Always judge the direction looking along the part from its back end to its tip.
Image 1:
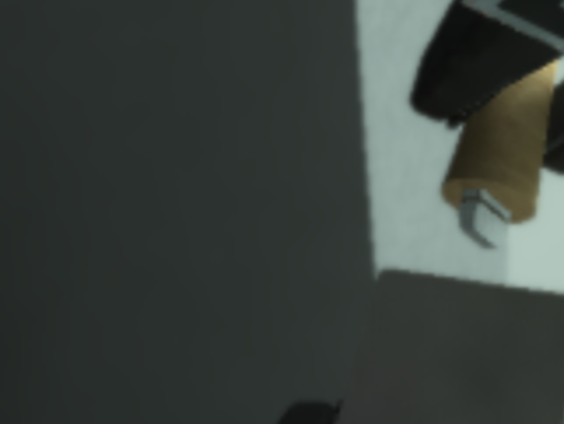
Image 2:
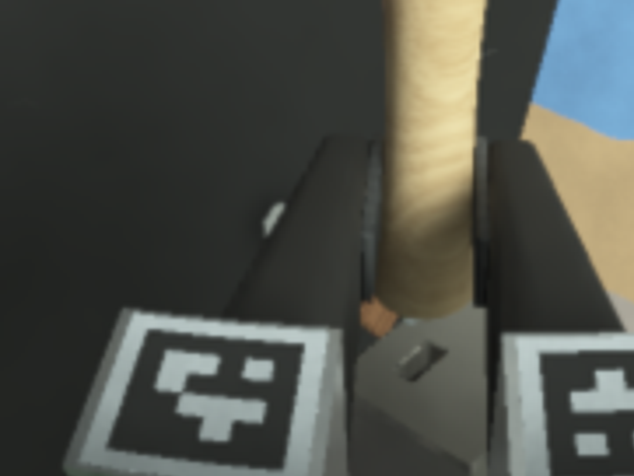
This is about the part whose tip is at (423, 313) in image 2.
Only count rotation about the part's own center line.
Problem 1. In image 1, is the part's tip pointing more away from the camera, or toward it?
Toward
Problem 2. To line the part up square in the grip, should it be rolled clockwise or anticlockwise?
Clockwise
